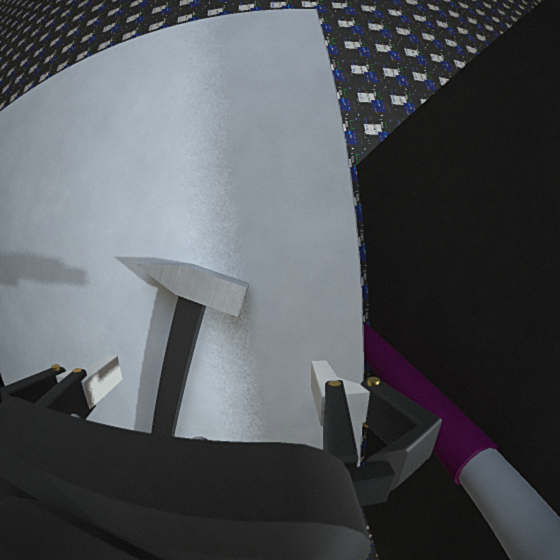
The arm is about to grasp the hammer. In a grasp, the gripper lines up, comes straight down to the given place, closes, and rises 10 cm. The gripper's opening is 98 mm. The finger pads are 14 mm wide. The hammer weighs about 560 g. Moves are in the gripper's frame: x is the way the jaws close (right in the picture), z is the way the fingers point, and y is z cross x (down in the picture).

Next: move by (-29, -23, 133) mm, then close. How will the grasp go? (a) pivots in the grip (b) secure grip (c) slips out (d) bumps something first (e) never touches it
b

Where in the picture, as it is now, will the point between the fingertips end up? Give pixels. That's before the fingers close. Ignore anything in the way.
(209, 286)

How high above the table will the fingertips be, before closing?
10 mm

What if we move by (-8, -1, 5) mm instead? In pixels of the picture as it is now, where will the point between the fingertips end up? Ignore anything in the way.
(193, 367)

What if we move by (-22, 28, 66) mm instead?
(202, 367)

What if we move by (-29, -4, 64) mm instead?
(188, 327)

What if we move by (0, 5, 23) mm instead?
(217, 363)

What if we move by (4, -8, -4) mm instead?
(212, 364)

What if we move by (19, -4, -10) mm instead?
(244, 378)

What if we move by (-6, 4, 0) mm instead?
(196, 380)
